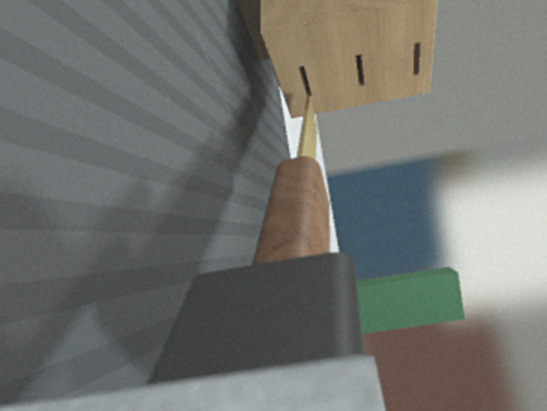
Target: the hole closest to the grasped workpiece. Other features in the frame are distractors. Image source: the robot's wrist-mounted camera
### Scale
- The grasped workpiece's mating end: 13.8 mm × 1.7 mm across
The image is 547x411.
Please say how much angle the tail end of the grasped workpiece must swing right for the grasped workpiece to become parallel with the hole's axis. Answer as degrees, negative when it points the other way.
3.6
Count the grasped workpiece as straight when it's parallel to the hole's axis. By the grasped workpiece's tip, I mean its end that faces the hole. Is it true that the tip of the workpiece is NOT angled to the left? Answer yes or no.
yes
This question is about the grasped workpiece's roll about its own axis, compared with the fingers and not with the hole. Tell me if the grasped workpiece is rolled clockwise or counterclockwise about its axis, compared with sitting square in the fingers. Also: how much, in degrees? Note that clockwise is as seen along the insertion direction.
0.0°
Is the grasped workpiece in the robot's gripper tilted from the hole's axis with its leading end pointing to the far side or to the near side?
Far side
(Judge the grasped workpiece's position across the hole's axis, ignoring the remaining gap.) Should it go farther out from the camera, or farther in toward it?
Farther in toward the camera, 7.2 mm.
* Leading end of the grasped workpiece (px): (312, 110)
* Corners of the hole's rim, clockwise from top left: (297, 67), (304, 65), (312, 95), (306, 96)
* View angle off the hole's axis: 37.0°
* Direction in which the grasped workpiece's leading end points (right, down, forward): [-0.04, -0.62, 0.79]
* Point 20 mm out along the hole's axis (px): (308, 115)
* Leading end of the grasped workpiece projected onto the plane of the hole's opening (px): (311, 95)
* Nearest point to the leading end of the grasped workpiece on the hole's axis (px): (306, 96)
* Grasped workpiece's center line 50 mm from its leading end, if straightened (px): (320, 205)
